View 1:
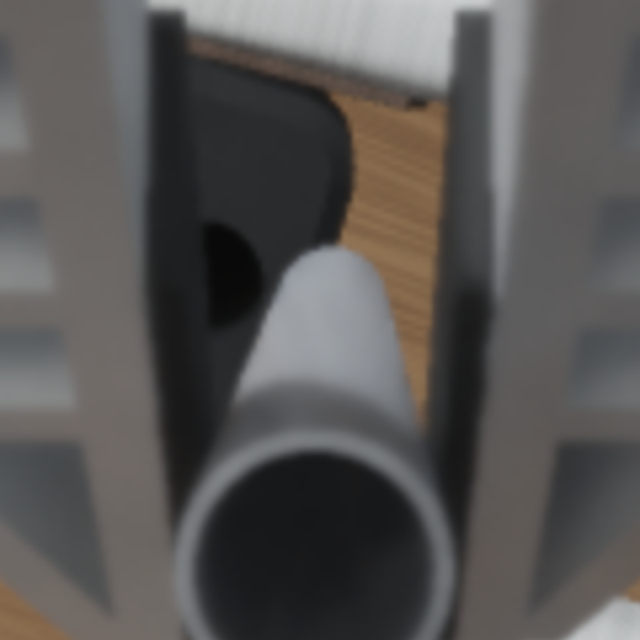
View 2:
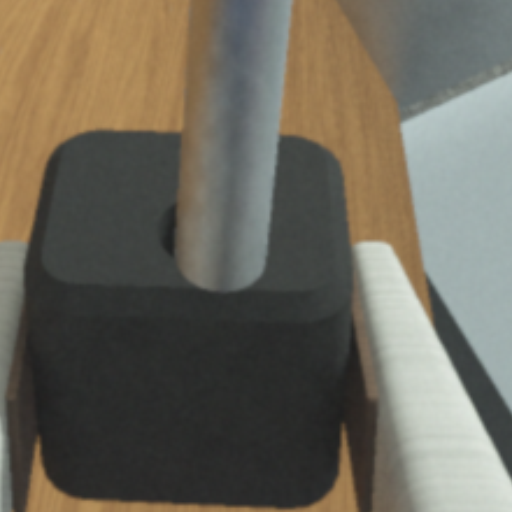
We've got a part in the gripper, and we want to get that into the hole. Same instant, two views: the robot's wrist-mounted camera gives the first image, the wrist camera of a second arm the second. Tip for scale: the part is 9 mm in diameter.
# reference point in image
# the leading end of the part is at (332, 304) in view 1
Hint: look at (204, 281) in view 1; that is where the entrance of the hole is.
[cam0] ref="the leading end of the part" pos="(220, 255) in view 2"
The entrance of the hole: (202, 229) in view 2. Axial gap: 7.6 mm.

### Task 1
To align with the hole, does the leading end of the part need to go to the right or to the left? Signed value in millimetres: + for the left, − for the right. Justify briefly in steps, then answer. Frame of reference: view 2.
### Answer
Tip at (220, 255), hole at (202, 229)
Gap along the axis ≈ 7.6 mm
Pushed straight in, it lands at (219, 310)
Its miss has a component of 17.4 px to the right
Scale that way ≈ 9.47 px/mm
Offset = 17.4 / 9.47 = 1.8 mm
=> 1.8

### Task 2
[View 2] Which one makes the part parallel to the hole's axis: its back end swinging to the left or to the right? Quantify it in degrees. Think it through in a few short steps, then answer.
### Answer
Tip at (220, 255)
20 mm back along its center line: (233, 92)
If it were straight, that would be at (221, 95)
The difference has a component of 12.2 px to the right
At about 10.95 px/mm, that's 12.2 / 10.95 = 1.1 mm
Its back end leans asin(1.1 / 20) = 3° that way, so its tip points to the left
=> Left, 3°

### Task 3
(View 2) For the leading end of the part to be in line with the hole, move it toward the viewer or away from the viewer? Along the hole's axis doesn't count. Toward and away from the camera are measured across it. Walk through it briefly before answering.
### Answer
Tip at (220, 255), hole at (202, 229)
Gap along the axis ≈ 7.6 mm
Pushed straight in, it lands at (219, 310)
Its miss has a component of 80.0 px toward the viewer
Scale that way ≈ 7.54 px/mm
Offset = 80.0 / 7.54 = 10.6 mm
=> Away
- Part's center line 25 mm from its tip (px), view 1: (331, 322)
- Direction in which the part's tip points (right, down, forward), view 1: [0.01, -0.30, 0.95]
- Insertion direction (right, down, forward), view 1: [0.00, -0.36, 0.93]
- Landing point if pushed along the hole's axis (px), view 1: (332, 294)
